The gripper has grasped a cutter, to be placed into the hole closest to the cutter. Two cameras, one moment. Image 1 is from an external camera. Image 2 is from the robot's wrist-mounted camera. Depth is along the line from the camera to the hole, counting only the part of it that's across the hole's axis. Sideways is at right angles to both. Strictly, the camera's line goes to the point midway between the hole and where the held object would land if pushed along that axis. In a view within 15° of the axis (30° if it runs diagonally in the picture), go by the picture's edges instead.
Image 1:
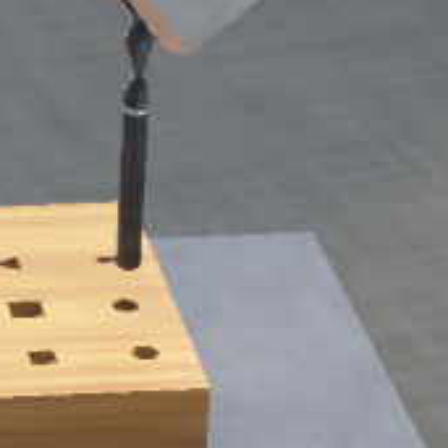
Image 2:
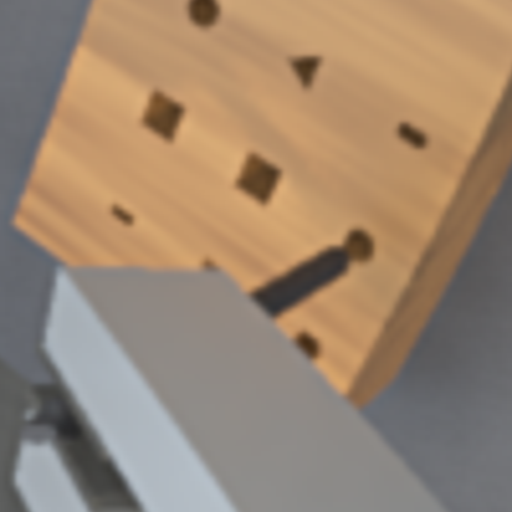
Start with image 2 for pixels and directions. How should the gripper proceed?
It's lined up and straight, so guide it straight in.
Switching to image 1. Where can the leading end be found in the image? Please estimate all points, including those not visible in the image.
[128, 266]
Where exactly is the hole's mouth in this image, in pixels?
[126, 305]
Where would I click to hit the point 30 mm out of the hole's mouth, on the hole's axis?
[134, 126]
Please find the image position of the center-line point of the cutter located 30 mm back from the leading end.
[137, 85]
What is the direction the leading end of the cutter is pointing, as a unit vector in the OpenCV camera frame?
[0.01, 0.91, 0.40]
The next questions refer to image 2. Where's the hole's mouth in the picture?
[358, 246]
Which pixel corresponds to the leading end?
[336, 260]
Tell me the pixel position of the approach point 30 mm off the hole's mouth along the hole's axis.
[245, 315]
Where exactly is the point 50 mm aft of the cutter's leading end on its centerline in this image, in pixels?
[99, 400]
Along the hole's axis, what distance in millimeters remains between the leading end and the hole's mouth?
6.6 mm
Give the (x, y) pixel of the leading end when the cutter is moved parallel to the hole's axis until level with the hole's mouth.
[358, 247]
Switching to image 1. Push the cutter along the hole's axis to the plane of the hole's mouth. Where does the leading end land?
[126, 305]
